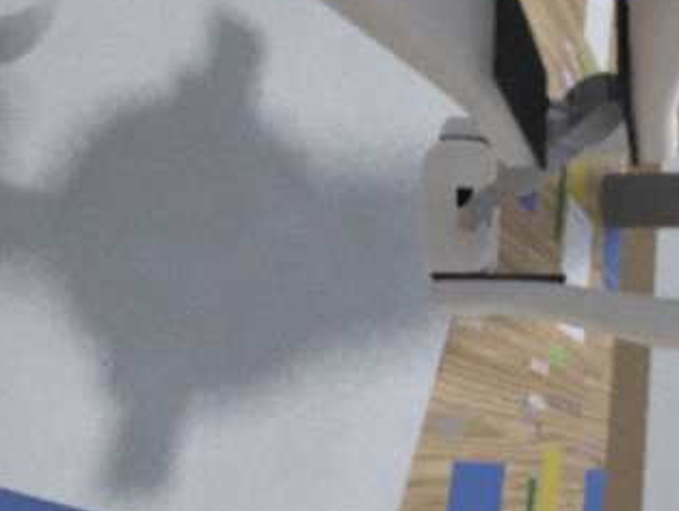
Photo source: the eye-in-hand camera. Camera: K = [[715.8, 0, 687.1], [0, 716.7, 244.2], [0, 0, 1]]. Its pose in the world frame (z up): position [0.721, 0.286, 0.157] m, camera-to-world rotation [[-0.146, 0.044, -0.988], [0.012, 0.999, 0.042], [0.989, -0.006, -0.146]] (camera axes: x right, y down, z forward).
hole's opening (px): (464, 197)
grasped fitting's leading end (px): (463, 221)
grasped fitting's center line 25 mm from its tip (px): (501, 188)
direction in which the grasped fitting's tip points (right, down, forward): [-0.57, 0.26, 0.78]
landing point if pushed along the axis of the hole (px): (463, 222)

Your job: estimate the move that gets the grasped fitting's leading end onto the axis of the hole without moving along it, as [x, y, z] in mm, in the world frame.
[-1.9, -6.2, -0.6]

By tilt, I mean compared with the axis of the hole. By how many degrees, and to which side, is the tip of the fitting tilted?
22° to the left

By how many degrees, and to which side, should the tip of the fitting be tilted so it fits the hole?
22° to the right

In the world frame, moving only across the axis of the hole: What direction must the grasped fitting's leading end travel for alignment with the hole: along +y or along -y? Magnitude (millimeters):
-y, 6.2 mm

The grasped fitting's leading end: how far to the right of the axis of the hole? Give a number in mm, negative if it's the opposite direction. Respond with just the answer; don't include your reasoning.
-1.4

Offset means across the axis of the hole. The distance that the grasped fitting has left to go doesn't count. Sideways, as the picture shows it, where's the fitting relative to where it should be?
Too far left

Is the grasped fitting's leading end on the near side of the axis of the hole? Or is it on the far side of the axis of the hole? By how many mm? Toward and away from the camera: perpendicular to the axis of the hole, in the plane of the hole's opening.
near side, 6.4 mm

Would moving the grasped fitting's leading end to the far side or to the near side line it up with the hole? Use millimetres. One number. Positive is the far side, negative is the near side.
6.4

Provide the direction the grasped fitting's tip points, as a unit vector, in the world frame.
[-0.67, 0.29, -0.68]
